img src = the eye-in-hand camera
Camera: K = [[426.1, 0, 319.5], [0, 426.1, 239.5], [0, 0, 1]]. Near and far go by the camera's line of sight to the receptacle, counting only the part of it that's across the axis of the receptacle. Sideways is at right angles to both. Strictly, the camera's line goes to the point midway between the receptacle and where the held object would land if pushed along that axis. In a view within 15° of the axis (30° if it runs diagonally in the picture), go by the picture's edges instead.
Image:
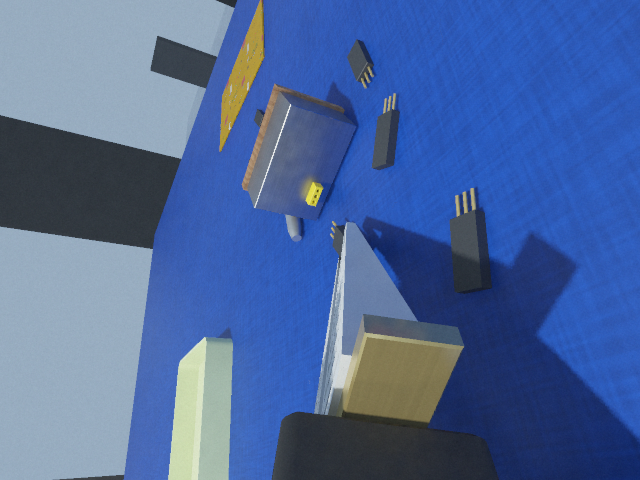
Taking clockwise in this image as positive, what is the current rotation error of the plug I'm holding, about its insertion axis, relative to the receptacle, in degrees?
-13.2°

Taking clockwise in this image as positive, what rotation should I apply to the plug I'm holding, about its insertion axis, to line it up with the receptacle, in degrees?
+13.2°

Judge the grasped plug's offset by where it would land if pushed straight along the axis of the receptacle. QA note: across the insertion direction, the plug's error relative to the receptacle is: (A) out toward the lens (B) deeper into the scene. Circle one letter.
B

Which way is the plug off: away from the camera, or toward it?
away

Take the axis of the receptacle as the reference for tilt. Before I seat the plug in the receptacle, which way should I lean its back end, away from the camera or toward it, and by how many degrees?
Away from the camera, by 4.9 degrees.

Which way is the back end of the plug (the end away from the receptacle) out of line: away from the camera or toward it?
Toward it

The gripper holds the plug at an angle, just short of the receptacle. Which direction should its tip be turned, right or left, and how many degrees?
Right, 3.4 degrees

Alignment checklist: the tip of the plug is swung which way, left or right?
left

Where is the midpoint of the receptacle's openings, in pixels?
(316, 196)

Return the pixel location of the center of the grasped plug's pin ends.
(332, 228)

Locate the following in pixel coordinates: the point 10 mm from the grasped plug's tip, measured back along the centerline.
(338, 236)

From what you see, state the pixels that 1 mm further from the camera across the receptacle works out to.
1.5

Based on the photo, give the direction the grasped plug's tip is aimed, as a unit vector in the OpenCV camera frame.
[-0.30, -0.44, 0.84]

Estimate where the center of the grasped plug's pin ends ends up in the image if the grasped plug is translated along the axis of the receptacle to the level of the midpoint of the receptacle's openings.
(318, 205)

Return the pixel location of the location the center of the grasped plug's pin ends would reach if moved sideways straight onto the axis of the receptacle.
(330, 219)
